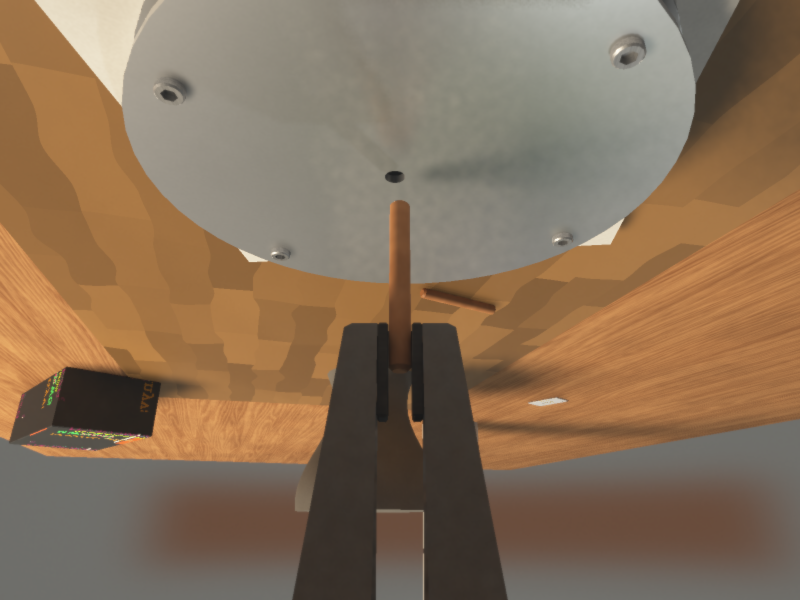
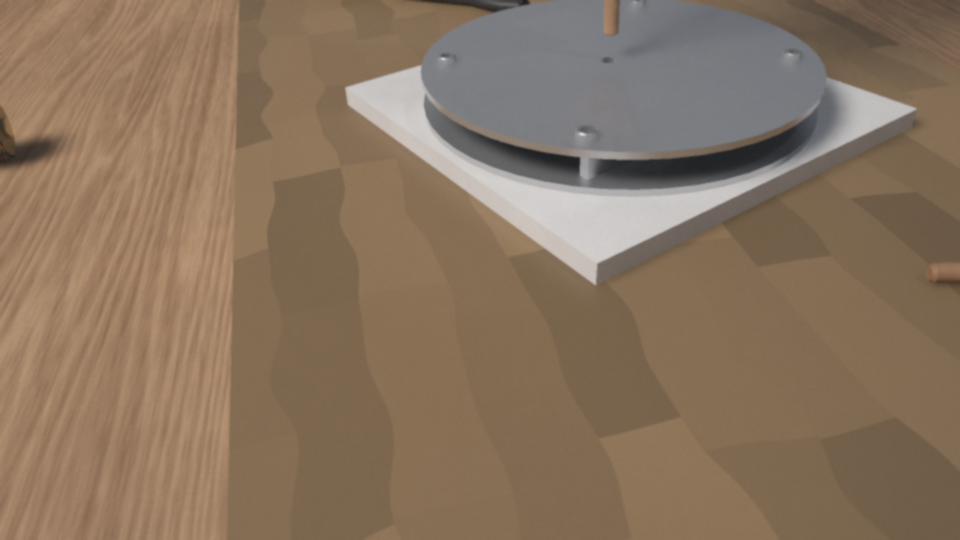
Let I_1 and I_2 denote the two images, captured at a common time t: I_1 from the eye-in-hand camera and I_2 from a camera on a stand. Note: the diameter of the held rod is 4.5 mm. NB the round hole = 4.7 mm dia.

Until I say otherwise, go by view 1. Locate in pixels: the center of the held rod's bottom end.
(399, 203)
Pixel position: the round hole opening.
(395, 177)
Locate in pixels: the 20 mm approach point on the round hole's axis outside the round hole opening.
(394, 254)
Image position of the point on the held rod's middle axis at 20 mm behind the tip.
(399, 282)
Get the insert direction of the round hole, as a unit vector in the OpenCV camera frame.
[0.00, -0.92, 0.38]
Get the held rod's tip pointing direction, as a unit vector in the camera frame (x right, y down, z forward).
[0.00, -0.90, 0.44]
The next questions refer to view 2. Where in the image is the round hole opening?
(607, 60)
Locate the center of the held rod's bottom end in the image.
(611, 34)
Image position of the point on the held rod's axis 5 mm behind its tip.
(611, 17)
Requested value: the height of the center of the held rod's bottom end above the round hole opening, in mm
7.5
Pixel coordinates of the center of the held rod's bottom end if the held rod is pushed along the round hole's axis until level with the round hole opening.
(609, 58)
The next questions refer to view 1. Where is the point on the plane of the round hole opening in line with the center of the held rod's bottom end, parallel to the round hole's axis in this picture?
(399, 175)
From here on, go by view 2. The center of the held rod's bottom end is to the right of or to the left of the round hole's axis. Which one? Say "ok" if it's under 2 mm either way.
ok
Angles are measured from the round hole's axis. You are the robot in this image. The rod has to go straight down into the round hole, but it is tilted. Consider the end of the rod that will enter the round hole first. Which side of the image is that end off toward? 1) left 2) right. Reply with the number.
2
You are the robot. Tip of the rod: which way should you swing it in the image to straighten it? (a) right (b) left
b
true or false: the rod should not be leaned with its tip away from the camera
false
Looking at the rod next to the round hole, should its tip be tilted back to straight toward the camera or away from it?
Its tip should be tilted back away from the camera.
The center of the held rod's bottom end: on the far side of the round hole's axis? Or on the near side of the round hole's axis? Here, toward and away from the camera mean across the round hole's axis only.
Far side
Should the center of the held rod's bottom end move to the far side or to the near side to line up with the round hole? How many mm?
1.0 mm to the near side
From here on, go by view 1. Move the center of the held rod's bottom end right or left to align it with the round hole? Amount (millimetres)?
1.1 mm left
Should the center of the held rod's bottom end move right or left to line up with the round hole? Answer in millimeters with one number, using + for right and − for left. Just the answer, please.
-1.1
